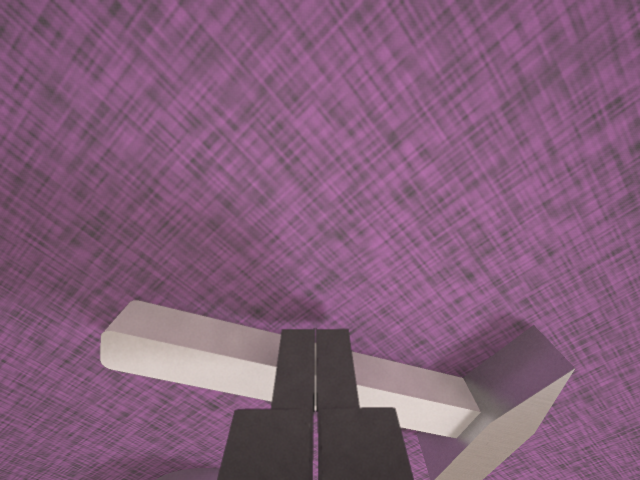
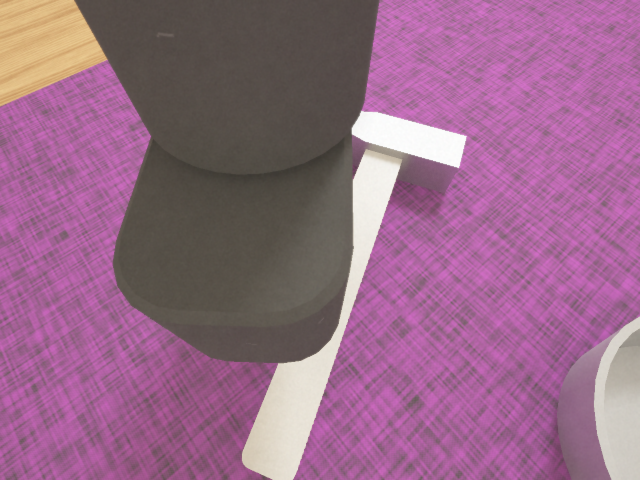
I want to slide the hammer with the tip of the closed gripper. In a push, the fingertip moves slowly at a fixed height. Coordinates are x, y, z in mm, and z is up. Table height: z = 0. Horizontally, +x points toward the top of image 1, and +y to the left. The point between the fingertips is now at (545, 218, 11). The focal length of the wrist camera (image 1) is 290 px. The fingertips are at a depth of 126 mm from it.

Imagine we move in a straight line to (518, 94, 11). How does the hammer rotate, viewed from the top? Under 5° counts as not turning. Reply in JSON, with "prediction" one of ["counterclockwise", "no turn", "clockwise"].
{"prediction": "clockwise"}

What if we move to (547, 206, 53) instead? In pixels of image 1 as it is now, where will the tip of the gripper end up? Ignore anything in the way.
(358, 436)

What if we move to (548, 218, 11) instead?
(315, 331)
